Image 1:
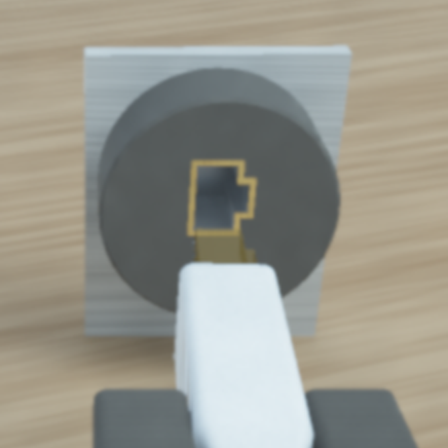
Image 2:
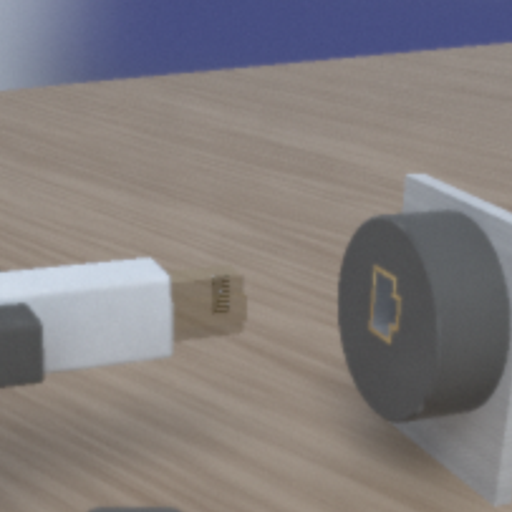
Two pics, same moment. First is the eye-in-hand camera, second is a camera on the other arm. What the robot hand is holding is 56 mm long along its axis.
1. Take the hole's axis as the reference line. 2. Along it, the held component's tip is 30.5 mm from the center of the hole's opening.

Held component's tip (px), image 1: [214, 263]
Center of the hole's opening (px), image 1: [215, 198]
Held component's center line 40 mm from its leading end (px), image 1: [239, 425]
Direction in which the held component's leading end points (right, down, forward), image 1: [0.04, -0.56, 0.83]
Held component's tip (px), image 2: [237, 298]
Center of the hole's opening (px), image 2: [382, 304]
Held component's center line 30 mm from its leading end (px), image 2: [83, 316]
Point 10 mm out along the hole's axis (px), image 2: [338, 309]
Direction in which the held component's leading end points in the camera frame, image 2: [0.91, -0.17, 0.39]
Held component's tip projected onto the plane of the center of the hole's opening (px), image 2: [375, 284]
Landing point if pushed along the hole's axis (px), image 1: [196, 181]
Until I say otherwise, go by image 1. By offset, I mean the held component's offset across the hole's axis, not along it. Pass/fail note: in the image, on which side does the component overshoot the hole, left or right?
Left
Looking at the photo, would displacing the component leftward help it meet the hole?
No
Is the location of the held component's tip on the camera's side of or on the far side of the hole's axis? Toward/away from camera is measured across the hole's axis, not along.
Camera's side
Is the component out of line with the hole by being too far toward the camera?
Yes
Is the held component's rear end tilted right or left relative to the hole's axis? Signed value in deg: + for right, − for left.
-2
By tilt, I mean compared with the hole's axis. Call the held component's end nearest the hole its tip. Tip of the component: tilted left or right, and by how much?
Right by 2°
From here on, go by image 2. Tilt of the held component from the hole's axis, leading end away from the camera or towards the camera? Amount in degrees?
Towards, 2°
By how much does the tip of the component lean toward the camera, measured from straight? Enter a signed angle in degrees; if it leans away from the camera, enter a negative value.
2°
